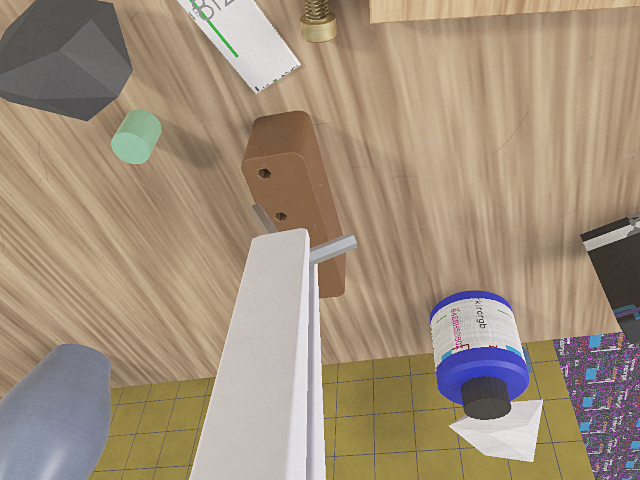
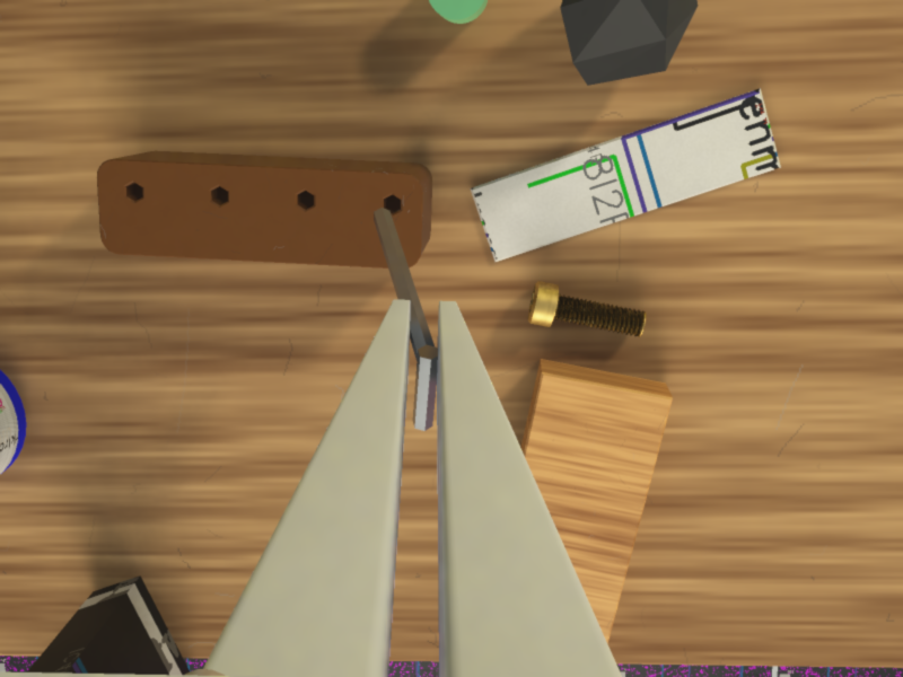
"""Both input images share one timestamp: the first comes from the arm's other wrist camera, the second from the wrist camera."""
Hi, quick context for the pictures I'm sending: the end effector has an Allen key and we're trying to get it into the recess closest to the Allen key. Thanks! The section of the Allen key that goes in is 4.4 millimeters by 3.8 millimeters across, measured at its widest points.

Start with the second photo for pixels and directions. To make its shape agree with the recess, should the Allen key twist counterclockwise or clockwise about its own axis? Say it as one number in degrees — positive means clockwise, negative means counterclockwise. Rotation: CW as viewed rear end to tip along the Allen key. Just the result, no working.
0

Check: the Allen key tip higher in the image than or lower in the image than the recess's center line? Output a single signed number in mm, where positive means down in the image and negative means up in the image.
0

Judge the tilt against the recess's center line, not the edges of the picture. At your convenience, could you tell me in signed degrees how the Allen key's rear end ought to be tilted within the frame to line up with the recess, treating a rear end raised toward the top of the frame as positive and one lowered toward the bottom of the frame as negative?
+26°
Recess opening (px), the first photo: (264, 174)
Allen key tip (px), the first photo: (256, 209)
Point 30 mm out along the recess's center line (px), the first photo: (252, 228)
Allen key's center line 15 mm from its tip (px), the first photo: (264, 222)
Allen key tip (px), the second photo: (381, 214)
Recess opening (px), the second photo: (392, 204)
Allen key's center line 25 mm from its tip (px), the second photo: (401, 279)
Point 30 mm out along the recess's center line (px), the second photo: (375, 221)
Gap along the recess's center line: 20 mm
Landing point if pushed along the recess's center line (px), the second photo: (392, 203)
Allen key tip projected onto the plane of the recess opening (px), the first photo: (263, 174)
